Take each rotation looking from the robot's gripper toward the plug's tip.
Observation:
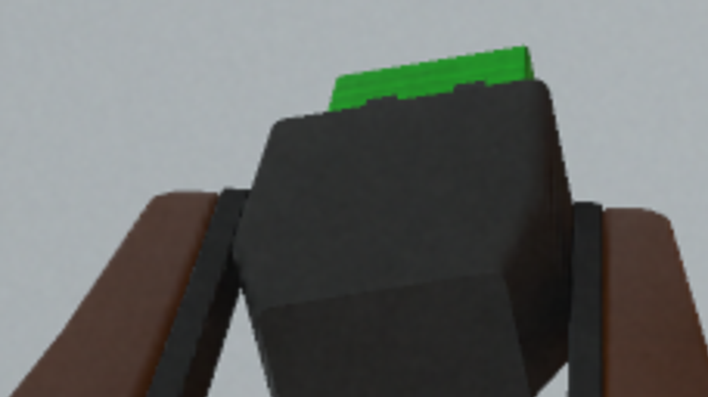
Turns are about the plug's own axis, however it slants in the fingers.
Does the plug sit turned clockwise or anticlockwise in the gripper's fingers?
Anticlockwise
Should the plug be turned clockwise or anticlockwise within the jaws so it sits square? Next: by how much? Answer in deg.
Clockwise, 13 degrees
